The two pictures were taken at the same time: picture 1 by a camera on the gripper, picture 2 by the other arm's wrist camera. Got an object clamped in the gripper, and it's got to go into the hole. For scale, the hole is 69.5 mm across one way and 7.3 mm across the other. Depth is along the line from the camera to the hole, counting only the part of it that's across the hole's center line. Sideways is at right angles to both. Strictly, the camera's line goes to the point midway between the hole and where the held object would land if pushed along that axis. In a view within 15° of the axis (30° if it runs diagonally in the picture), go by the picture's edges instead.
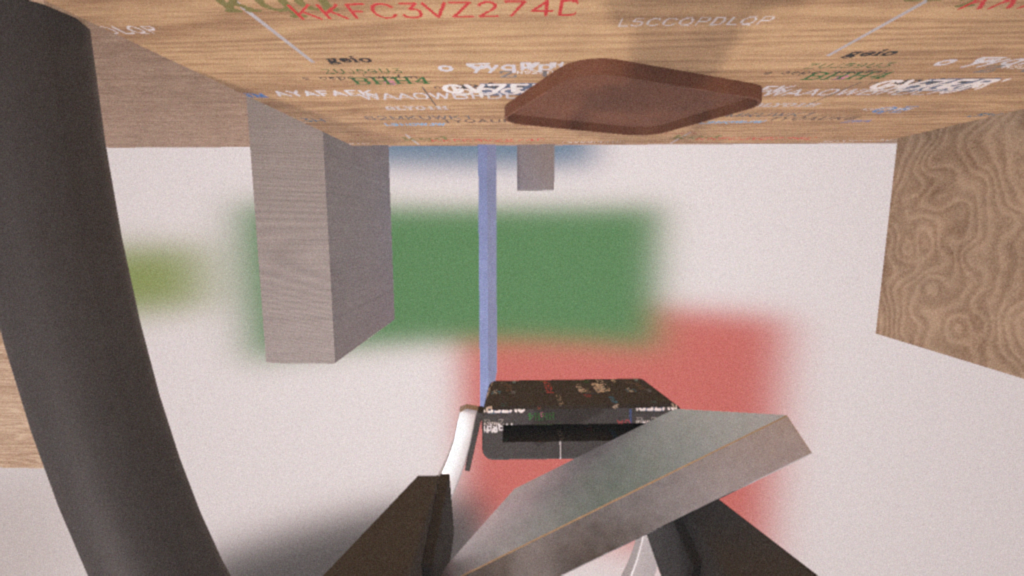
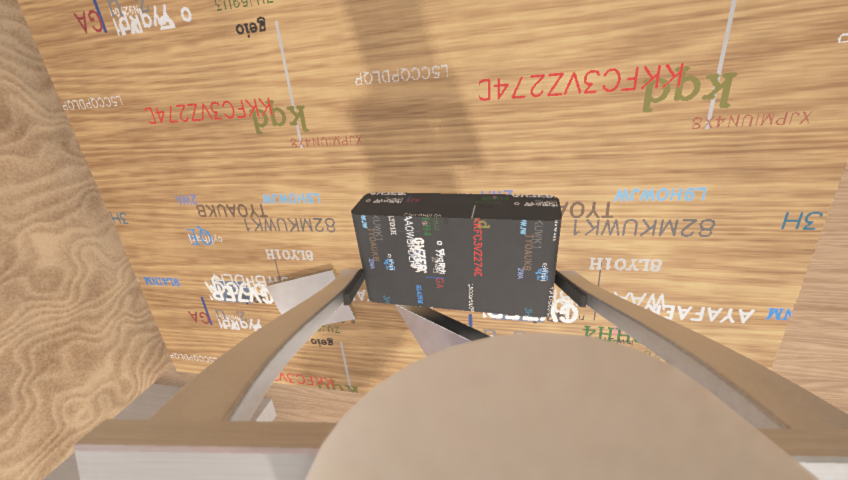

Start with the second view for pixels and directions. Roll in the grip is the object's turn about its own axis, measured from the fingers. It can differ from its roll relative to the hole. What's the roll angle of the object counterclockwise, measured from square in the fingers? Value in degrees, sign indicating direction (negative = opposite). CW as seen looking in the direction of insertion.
25
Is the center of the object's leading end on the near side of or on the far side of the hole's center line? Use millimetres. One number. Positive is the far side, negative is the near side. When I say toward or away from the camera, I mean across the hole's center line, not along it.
-4.0
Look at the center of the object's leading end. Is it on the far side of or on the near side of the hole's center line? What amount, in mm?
4.0 mm to the near side
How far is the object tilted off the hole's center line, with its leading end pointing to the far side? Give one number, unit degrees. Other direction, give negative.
-14
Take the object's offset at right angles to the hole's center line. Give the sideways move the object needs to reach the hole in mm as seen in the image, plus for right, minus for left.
+2.9 mm
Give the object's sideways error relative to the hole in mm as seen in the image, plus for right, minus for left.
-2.9 mm
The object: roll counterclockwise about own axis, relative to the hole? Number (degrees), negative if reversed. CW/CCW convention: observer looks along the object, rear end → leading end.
26
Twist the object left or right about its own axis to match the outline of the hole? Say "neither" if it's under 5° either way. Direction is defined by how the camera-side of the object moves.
right
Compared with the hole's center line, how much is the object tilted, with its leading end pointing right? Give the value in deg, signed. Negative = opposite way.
-12
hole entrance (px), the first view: [586, 432]
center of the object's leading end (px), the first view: [598, 457]
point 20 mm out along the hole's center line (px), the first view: [595, 451]
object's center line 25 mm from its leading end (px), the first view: [599, 466]
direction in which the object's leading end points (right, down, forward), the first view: [0.18, 0.27, 0.95]
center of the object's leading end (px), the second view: [448, 323]
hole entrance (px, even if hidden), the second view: [453, 295]
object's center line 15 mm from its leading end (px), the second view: [456, 338]
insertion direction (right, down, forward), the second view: [-0.09, -0.86, -0.50]
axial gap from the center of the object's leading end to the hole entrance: 14.1 mm
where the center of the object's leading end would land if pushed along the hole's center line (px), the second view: [447, 301]
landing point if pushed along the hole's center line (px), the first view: [591, 443]
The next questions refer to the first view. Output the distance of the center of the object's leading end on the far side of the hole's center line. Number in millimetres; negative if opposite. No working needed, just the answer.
5.0
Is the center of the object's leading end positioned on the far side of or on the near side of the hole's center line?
far side
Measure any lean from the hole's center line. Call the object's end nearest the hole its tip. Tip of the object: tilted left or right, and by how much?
Right by 2°
